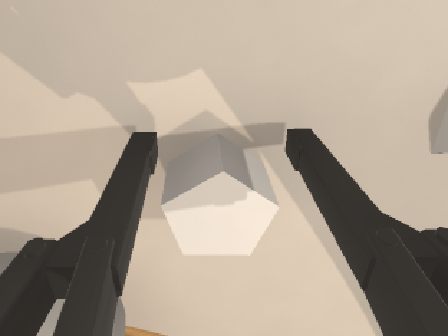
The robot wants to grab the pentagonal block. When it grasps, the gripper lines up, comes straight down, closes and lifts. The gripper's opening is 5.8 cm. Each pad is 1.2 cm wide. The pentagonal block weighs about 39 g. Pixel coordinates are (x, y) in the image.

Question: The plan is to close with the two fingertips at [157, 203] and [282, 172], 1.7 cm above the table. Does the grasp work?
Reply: Yes.
